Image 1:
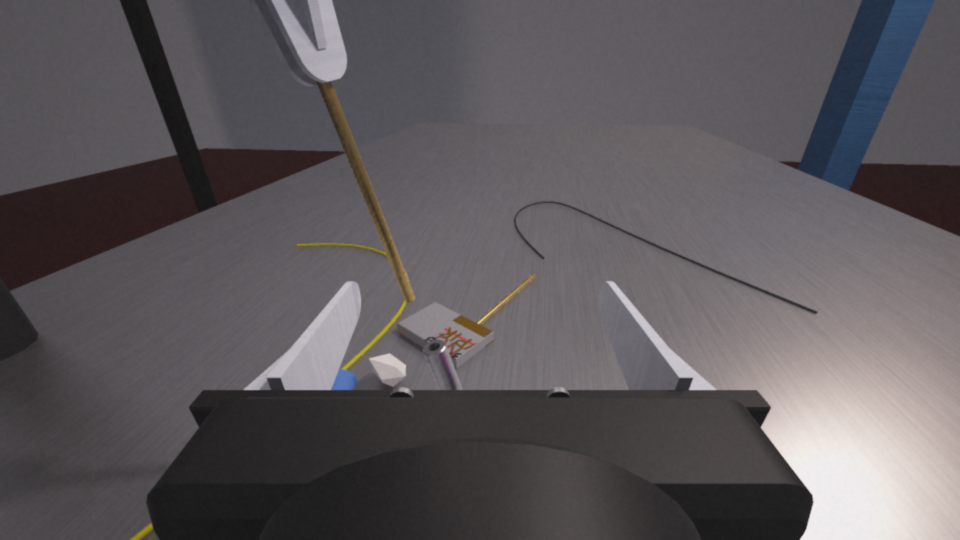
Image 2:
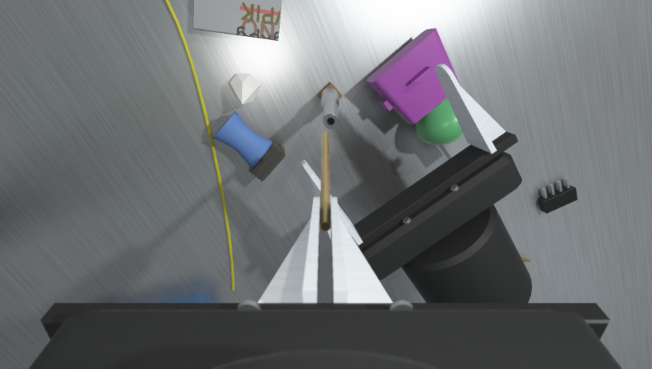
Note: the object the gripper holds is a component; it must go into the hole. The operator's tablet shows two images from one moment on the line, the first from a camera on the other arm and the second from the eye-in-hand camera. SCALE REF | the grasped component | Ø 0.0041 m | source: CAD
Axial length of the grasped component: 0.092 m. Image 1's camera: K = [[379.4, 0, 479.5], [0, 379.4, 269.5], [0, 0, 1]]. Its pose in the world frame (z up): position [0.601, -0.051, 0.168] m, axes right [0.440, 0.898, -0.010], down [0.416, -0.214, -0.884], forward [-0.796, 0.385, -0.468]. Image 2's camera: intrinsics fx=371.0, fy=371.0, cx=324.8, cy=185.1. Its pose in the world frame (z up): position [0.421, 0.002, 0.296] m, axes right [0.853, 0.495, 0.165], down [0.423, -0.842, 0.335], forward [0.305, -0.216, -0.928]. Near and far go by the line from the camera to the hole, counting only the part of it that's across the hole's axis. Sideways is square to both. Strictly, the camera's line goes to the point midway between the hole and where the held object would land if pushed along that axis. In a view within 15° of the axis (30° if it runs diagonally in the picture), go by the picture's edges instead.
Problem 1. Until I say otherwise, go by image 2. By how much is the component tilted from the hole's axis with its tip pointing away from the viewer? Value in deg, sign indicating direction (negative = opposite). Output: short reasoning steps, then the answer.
If it were straight, the component would be seen about 21° from end-on
It's seen about 21° from end-on
Its back end leans 21 - 21 = 0°
So: 0

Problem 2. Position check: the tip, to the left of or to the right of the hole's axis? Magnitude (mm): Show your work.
Tip at [325, 134], hole at [330, 121]
Gap along the axis ≈ 24.0 mm
Pushed straight in, it lands at [325, 121]
Its miss has a component of 5.5 px to the left
Scale that way ≈ 1.58 px/mm
Offset = 5.5 / 1.58 = 3.5 mm
So: 3.5 mm left
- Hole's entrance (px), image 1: [434, 346]
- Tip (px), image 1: [410, 299]
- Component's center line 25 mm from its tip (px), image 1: [388, 244]
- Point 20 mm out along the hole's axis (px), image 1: [419, 309]
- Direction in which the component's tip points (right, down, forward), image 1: [0.23, 0.84, 0.49]
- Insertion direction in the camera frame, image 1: [0.23, 0.84, 0.49]
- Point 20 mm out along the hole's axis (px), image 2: [331, 132]
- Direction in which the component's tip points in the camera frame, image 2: [0.00, -0.48, 0.88]
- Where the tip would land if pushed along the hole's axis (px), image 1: [428, 344]

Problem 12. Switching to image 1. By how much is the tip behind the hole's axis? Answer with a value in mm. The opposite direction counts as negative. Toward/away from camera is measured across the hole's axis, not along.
2.8

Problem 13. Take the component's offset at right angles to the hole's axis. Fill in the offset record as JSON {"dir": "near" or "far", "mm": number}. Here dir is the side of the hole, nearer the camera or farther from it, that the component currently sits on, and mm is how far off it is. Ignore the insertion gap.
{"dir": "far", "mm": 2.8}
